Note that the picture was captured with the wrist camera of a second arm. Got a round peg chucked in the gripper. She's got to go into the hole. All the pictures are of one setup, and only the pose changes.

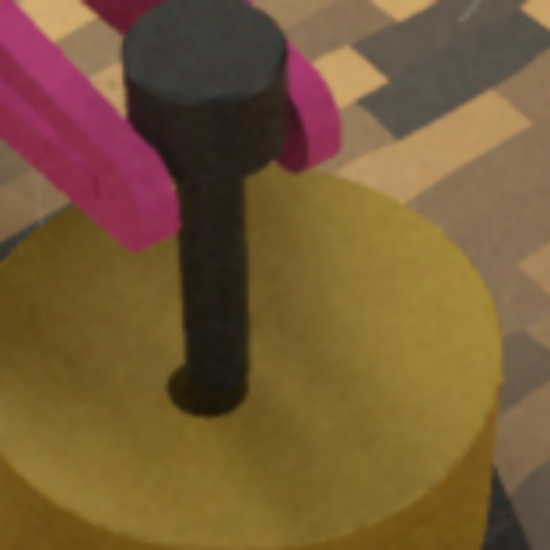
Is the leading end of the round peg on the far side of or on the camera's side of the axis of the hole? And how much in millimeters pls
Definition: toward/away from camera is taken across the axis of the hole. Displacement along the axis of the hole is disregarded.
Far side, 1.7 mm
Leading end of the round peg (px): [218, 367]
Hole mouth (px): [207, 387]
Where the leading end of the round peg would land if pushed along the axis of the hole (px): [218, 375]

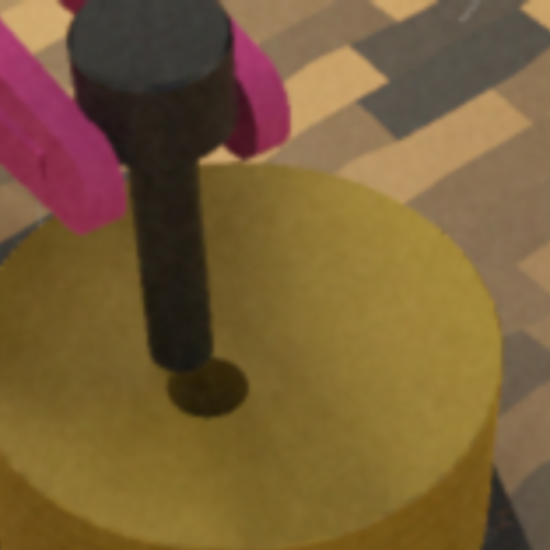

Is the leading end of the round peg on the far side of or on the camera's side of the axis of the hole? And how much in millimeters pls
Far side, 4.0 mm
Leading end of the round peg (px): [181, 347]
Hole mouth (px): [207, 387]
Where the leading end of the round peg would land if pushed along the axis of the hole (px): [182, 362]

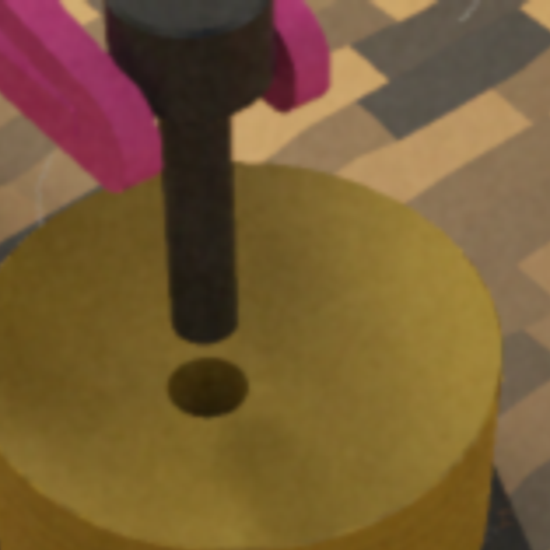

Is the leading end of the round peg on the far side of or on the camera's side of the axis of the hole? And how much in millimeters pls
0.0 mm
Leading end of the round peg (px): [204, 320]
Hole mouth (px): [207, 387]
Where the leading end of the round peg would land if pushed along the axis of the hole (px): [207, 387]

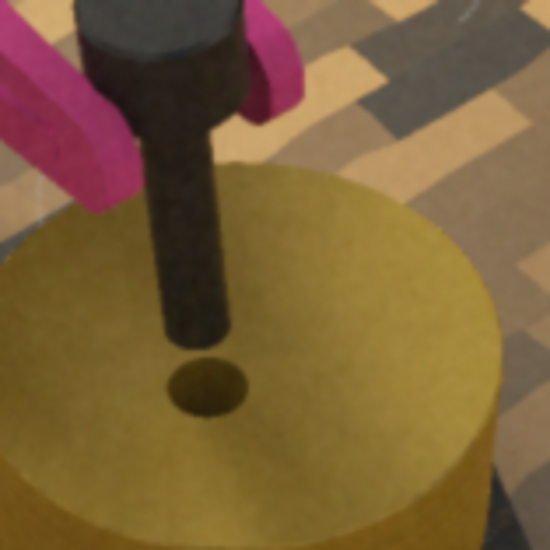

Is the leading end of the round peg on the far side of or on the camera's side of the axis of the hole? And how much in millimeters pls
Far side, 1.4 mm
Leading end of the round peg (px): [197, 325]
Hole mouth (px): [207, 387]
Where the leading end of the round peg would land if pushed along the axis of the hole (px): [200, 378]

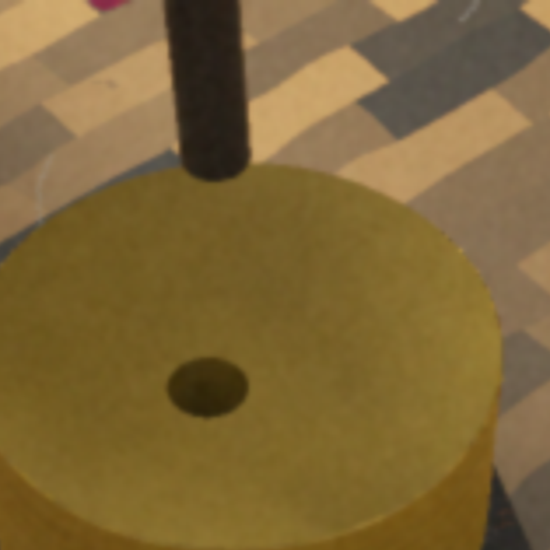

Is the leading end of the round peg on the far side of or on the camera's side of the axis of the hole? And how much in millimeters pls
Far side, 4.5 mm
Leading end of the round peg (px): [215, 155]
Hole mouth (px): [207, 387]
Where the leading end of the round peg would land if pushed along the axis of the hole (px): [223, 357]

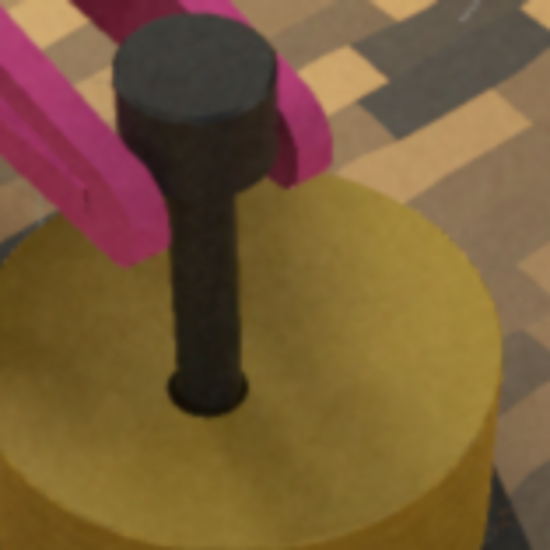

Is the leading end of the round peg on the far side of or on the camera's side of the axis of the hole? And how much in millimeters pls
Far side, 0.7 mm
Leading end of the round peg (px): [209, 381]
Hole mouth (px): [207, 387]
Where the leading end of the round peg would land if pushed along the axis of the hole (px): [210, 382]

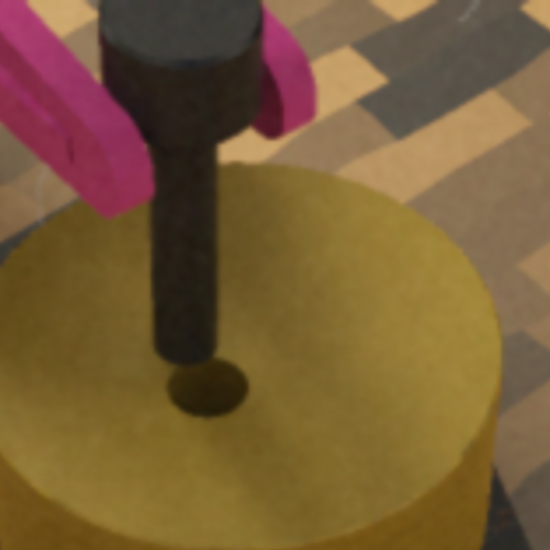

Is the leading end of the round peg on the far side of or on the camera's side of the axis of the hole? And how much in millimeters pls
Far side, 4.1 mm
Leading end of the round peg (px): [185, 342]
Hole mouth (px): [207, 387]
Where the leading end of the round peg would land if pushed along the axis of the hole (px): [186, 361]

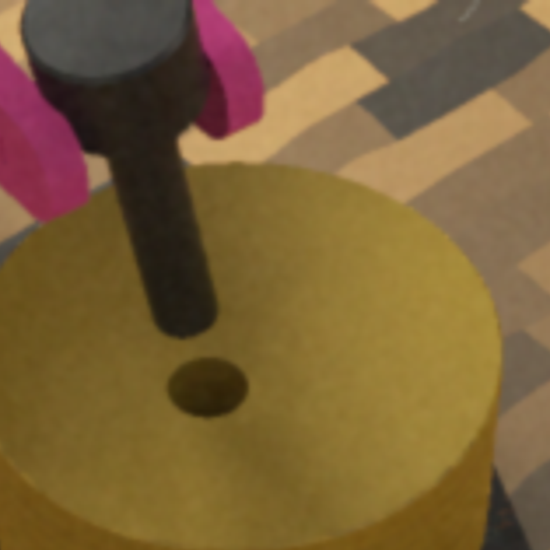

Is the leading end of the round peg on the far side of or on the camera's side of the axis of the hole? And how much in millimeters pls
Far side, 0.6 mm
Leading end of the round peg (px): [185, 311]
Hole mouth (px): [207, 387]
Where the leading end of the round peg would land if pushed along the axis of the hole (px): [189, 384]
